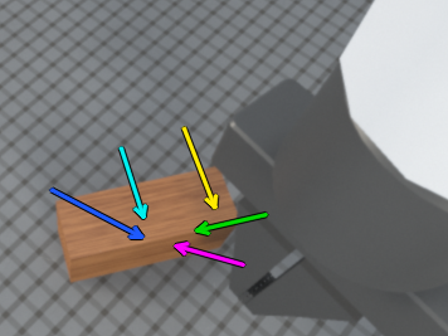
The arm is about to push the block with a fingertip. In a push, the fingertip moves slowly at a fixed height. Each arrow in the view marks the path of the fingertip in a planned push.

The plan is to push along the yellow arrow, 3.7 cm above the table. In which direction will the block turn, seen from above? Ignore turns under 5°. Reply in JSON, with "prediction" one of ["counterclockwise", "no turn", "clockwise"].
{"prediction": "clockwise"}
